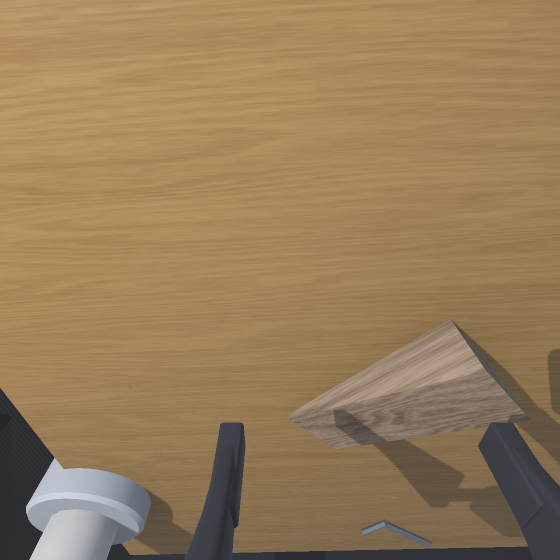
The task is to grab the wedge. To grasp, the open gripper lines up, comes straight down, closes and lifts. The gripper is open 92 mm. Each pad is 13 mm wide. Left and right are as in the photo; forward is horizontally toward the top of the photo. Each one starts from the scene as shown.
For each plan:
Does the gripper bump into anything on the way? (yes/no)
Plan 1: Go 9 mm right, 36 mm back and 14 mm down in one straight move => no
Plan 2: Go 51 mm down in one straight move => yes
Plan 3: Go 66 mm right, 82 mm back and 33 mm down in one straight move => no
